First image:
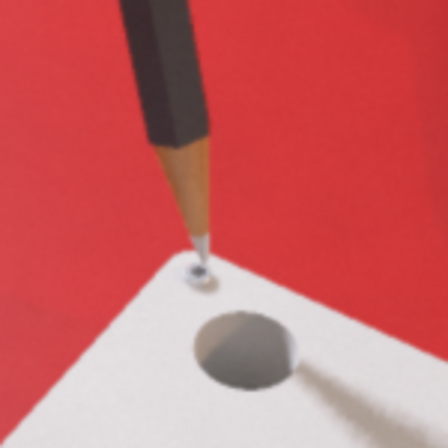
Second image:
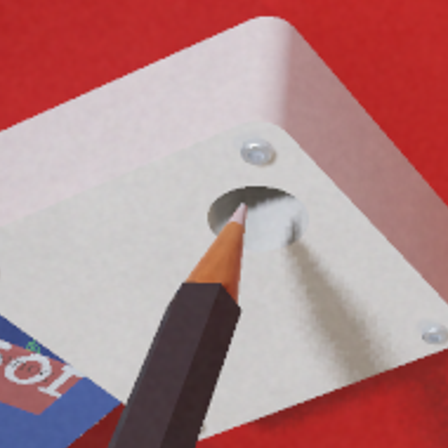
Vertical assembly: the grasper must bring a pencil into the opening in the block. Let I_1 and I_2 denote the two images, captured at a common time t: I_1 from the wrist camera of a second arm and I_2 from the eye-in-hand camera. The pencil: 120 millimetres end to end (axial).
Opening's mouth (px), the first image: (246, 349)
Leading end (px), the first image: (204, 263)
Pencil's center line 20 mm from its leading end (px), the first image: (182, 144)
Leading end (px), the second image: (243, 206)
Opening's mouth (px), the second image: (258, 219)
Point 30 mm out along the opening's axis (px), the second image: (242, 389)
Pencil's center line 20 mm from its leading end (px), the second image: (208, 297)
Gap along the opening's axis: 0.0075 m
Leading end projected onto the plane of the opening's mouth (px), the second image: (247, 168)
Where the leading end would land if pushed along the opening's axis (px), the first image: (201, 298)

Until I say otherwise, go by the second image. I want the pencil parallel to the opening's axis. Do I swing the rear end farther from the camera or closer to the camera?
Farther

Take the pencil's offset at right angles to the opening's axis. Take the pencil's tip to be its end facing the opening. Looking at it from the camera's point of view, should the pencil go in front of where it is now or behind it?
behind
